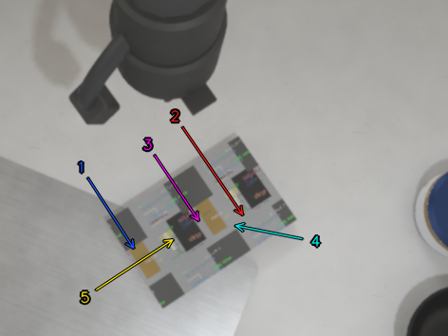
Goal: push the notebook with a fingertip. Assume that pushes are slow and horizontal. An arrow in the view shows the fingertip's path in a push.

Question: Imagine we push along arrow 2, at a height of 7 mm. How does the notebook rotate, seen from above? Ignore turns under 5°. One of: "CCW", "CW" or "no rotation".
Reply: CW
